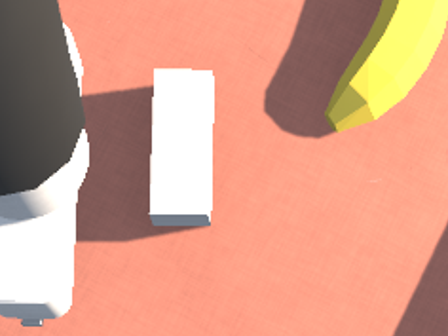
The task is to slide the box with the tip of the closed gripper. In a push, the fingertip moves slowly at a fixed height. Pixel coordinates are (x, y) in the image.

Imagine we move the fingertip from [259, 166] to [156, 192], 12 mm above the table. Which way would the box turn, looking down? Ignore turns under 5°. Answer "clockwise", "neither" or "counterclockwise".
clockwise
